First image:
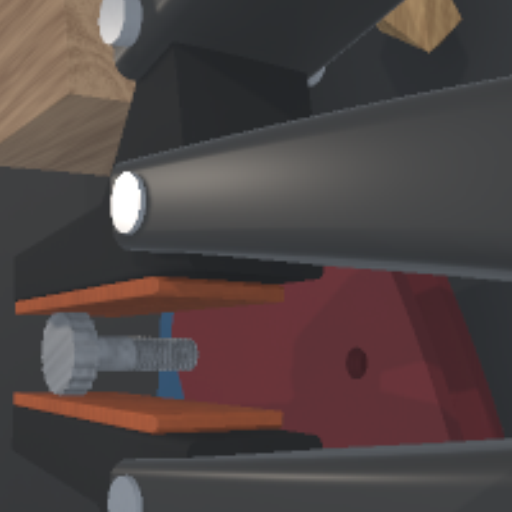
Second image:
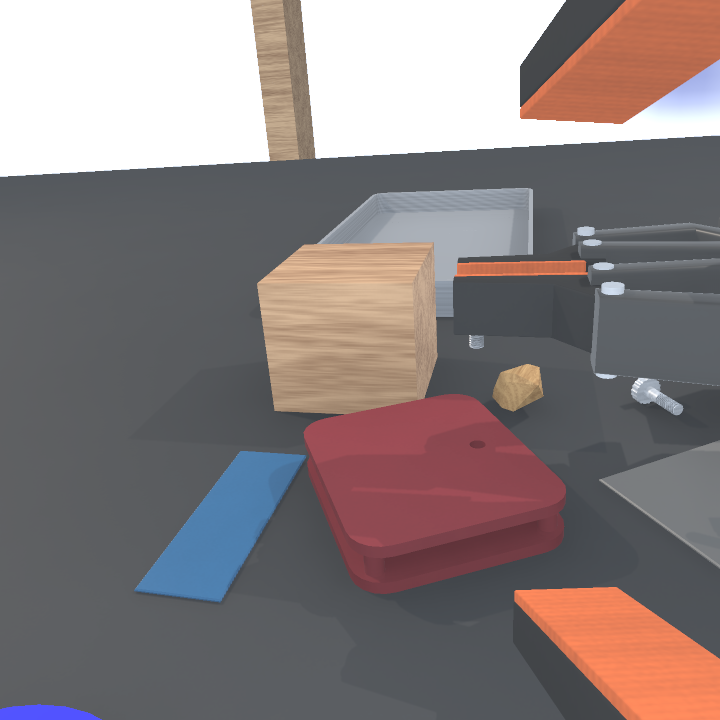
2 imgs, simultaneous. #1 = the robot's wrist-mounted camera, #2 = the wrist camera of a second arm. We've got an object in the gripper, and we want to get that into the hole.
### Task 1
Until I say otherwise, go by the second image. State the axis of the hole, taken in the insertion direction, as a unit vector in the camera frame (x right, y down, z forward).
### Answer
[0.07, 0.92, 0.39]
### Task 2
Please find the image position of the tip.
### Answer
(476, 346)
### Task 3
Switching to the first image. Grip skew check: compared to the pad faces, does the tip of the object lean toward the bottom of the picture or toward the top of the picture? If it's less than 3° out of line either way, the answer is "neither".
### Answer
neither
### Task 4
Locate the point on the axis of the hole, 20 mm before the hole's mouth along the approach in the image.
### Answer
(251, 362)
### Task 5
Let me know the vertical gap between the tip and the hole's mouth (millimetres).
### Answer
29.7 mm
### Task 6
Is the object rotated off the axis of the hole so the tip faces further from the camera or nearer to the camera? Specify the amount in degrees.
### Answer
0°
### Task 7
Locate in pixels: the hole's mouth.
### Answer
(356, 363)
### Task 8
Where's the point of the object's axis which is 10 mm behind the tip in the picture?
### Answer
(118, 353)
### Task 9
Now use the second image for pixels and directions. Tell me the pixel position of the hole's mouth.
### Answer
(477, 444)
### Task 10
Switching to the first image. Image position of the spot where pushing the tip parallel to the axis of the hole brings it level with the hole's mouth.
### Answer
(356, 357)
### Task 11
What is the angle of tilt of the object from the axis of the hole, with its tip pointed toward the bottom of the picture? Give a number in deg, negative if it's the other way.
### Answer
0
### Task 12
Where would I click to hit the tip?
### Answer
(189, 354)
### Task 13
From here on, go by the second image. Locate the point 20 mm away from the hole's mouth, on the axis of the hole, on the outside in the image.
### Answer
(477, 380)
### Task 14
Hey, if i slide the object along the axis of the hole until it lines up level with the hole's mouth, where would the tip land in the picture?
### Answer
(477, 442)
